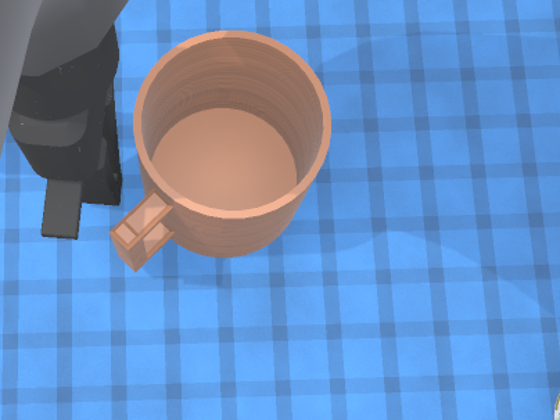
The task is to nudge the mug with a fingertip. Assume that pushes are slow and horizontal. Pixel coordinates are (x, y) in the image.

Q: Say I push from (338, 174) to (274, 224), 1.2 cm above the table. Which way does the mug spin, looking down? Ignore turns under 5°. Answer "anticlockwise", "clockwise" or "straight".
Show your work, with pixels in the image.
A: In the image, it goes mostly left.
The center of mass is at (217, 166). Projected to the push's height, it's at (215, 181).
The push's line passes below the center of mass.
Pushing left, below the center of mass, turns it clockwise.
Answer: clockwise
